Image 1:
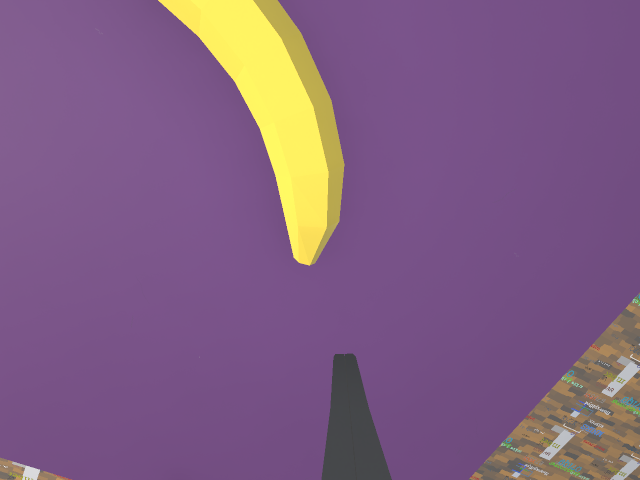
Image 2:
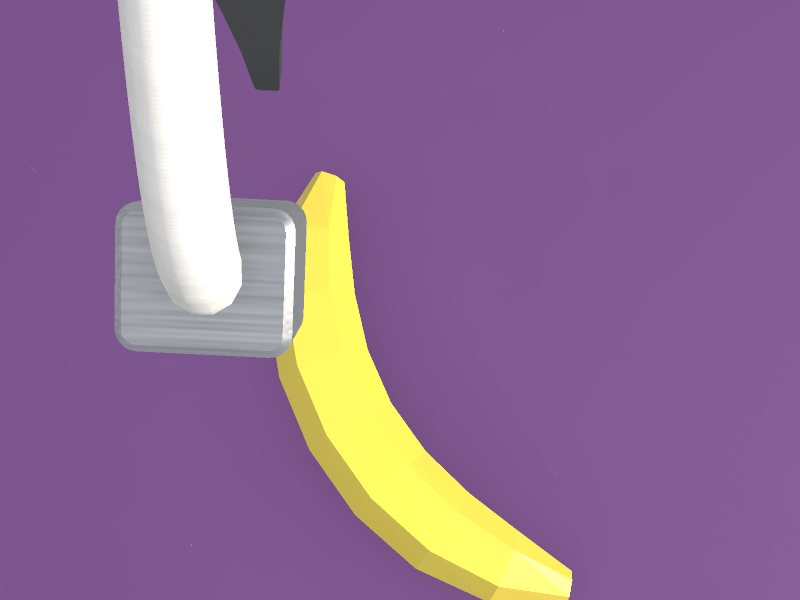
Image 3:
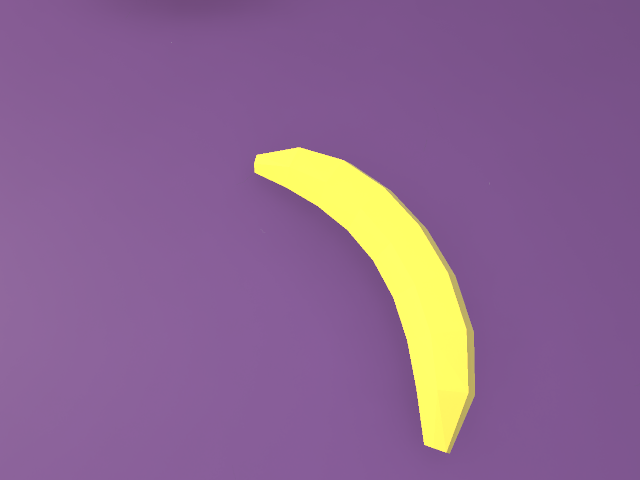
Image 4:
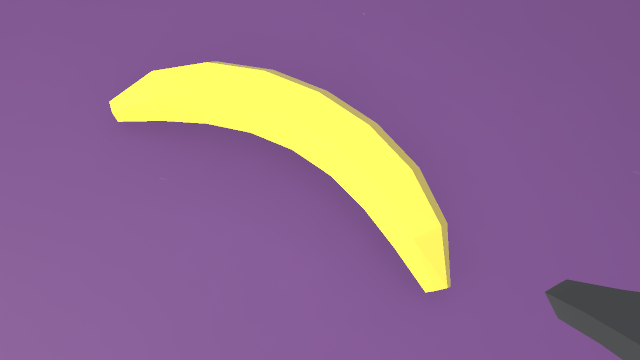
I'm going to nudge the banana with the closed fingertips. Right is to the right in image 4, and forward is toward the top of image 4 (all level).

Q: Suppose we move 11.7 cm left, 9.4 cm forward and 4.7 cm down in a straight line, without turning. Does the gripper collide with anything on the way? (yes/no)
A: yes
